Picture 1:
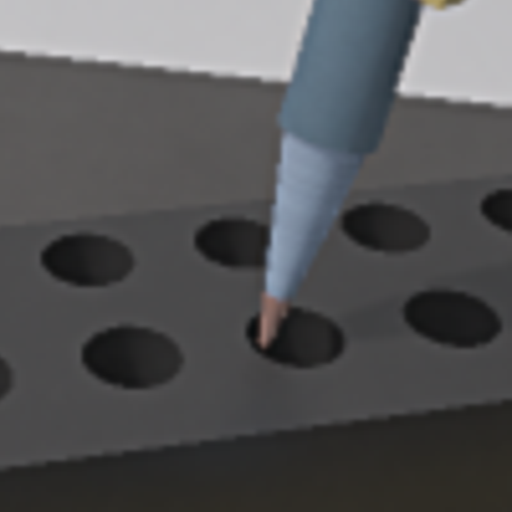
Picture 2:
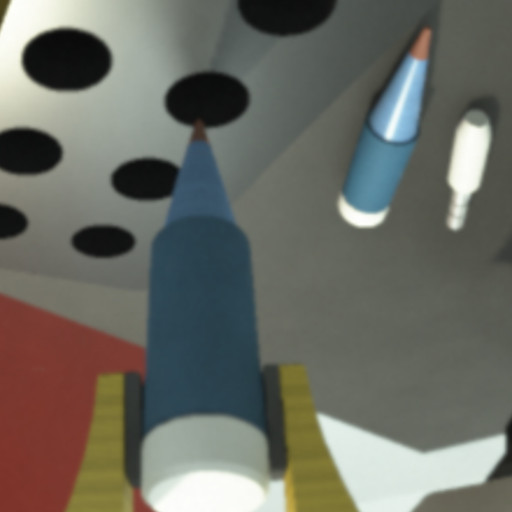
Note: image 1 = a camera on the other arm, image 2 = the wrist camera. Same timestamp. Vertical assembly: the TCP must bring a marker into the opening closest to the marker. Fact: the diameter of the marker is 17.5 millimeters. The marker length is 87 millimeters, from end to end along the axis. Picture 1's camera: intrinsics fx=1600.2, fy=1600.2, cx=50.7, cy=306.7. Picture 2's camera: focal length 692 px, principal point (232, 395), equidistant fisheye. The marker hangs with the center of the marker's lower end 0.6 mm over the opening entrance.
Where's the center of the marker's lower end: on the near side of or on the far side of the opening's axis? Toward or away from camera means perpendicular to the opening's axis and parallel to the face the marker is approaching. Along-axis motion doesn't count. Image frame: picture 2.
Far side
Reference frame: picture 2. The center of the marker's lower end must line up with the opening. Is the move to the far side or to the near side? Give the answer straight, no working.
Near side
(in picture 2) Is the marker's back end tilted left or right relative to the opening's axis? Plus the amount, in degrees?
Left, 1°
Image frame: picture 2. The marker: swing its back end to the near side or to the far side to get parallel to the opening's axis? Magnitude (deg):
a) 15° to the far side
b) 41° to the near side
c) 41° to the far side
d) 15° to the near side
a
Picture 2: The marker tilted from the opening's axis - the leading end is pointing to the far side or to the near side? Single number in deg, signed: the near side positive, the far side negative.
-15
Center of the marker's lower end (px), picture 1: (264, 343)
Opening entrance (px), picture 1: (295, 336)
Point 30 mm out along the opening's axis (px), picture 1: (318, 196)
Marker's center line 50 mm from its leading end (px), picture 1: (345, 79)
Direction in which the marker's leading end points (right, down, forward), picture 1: [-0.21, 0.89, 0.41]
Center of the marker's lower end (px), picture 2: (198, 123)
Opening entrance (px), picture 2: (207, 101)
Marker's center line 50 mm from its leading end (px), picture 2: (201, 293)
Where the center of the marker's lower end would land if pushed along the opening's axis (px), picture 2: (198, 121)
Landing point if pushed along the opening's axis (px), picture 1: (263, 345)
